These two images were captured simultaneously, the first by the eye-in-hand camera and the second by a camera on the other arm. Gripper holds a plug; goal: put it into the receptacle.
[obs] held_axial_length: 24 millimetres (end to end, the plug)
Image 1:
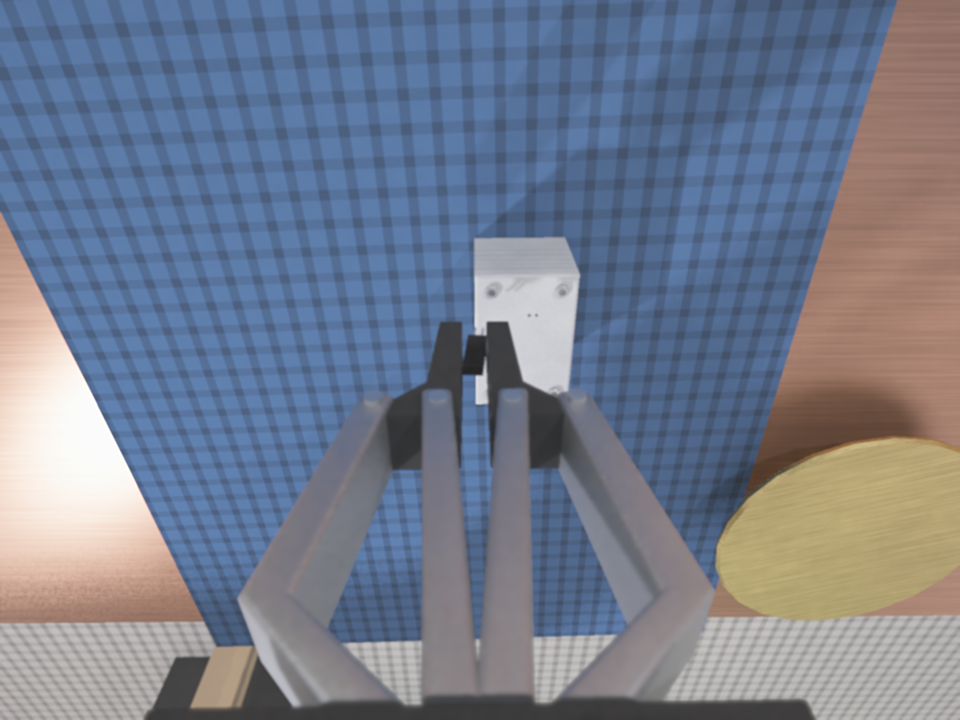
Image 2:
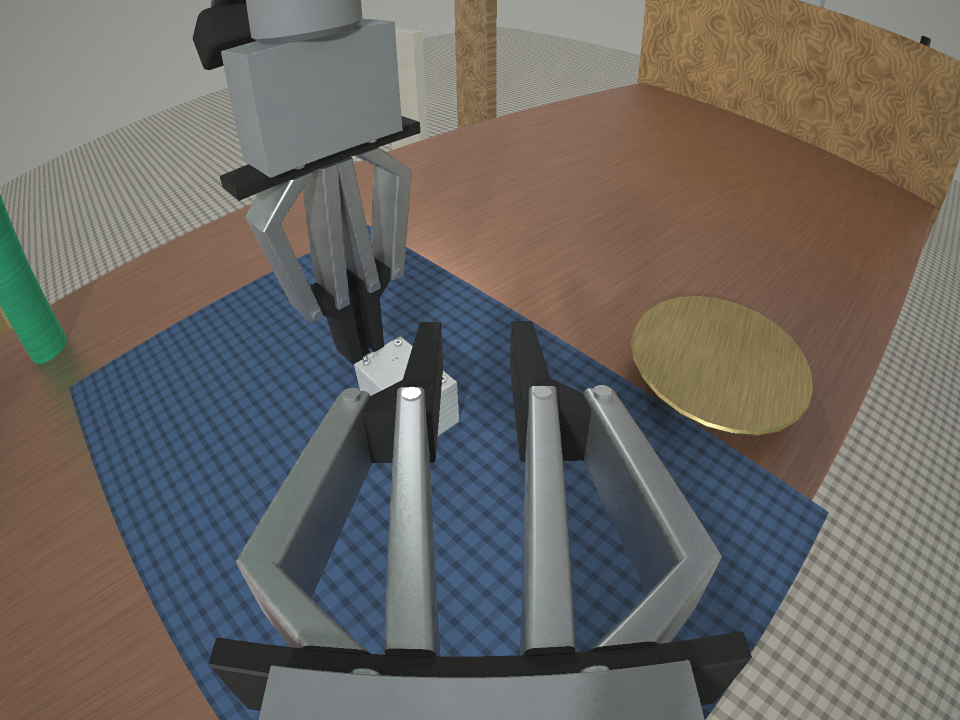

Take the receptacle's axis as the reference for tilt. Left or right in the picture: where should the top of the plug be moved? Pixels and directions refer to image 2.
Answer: Right
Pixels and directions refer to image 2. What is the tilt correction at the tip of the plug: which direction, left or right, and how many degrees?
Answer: Left, 4°
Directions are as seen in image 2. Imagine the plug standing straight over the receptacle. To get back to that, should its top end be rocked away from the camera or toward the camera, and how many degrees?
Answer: Away from the camera, 4 degrees.
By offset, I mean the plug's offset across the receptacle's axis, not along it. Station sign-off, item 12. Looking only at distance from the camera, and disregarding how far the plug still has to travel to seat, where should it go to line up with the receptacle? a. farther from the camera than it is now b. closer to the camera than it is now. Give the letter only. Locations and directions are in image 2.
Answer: a
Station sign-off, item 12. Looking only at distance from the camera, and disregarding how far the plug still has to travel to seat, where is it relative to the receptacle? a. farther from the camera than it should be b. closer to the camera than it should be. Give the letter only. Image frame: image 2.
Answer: b
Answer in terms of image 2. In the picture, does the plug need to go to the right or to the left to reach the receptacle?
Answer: It needs to go to the right.
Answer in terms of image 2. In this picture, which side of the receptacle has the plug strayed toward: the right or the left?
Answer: It has strayed toward the left.
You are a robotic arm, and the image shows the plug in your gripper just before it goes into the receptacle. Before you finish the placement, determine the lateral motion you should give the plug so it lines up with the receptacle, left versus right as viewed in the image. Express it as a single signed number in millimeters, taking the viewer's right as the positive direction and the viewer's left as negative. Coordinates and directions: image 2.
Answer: +16.4 mm
